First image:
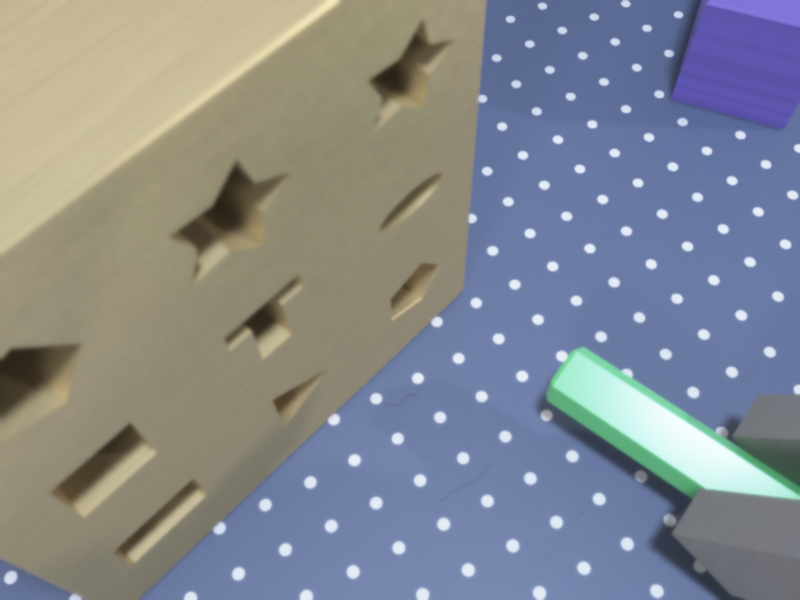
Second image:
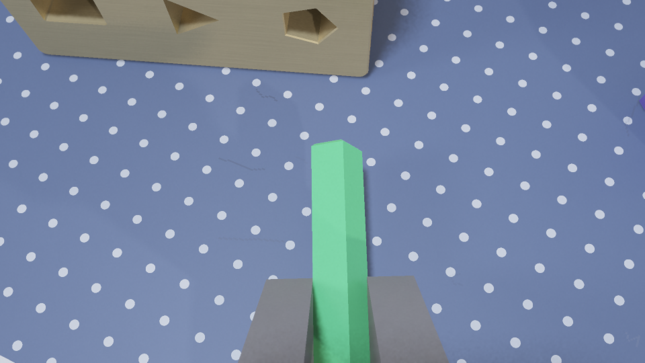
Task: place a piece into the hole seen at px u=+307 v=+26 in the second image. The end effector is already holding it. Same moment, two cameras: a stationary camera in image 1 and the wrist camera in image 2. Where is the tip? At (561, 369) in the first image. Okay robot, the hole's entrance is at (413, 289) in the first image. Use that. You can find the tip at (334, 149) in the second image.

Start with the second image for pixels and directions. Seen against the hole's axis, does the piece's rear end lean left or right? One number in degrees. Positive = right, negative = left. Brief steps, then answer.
Tip at (334, 149)
50 mm back along its center line: (339, 330)
If it were straight, that would be at (315, 328)
The difference has a component of 23.8 px right
At about 3.99 px/mm, that's 23.8 / 3.99 = 6.0 mm
Its rear end leans asin(6.0 / 50) = 7° that way, so its tip points left
Final answer: 7
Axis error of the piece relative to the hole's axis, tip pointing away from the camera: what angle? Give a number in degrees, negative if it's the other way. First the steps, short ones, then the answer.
If it were straight, the piece would be seen about 65° from end-on
It's seen about 65° from end-on
Its rear end leans 65 - 65 = 0°
Final answer: 0
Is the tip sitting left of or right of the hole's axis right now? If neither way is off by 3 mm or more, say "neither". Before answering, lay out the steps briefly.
Tip at (334, 149), hole at (307, 26)
Gap along the axis ≈ 35.2 mm
Pushed straight in, it lands at (345, 44)
Its miss has a component of 39.3 px right
Scale that way ≈ 3.35 px/mm
Offset = 39.3 / 3.35 = 11.7 mm
Final answer: Right
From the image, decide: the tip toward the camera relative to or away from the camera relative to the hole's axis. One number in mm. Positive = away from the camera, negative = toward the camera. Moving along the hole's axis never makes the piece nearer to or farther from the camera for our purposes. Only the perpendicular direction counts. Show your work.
The second image: tip at (334, 149), hole at (307, 26)
The first image: tip at (561, 369), hole at (413, 289)
Let g be the gap along the axis, d the offset away from the second image's camera, and s the offset to the right in the second image
s ≈ 11.7 mm
In the second image it looks 32.2 mm out along the axis: 0.81 g + 0.59 d - 0.02 s = 32.2
In the first image it looks -7.5 mm across the axis (down is positive): 0.44 d - 0.9 s = -7.5
Solving: g = 35.0 mm, d = 6.9 mm
Final answer: 6.9
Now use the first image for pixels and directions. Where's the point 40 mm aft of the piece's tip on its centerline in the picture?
(721, 475)
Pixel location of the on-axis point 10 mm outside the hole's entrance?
(446, 316)
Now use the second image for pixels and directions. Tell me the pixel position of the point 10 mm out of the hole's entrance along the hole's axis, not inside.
(304, 55)
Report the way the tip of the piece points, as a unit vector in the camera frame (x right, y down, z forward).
[-0.02, -0.92, 0.38]
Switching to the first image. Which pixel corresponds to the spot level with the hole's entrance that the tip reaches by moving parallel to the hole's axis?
(446, 275)
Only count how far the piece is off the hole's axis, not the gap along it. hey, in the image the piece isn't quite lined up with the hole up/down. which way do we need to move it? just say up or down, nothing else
down
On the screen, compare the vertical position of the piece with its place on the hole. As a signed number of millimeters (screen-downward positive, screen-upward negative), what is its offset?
-7.3 mm
